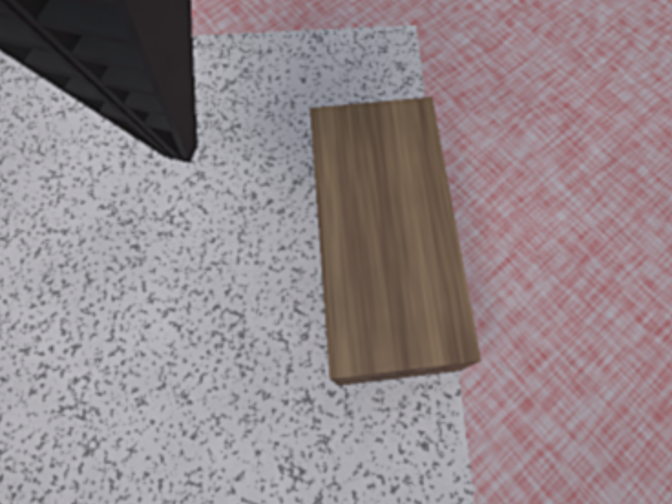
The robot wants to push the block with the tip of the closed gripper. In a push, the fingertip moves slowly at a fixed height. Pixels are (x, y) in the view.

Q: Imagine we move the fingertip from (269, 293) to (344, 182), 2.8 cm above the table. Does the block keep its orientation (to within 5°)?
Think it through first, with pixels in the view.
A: In the view, it goes mostly up.
The center of mass is at (385, 240). Projected to the push's height, it's at (385, 235).
The push's line passes left of the center of mass.
Pushing up, left of the center of mass, turns it clockwise.
Answer: No
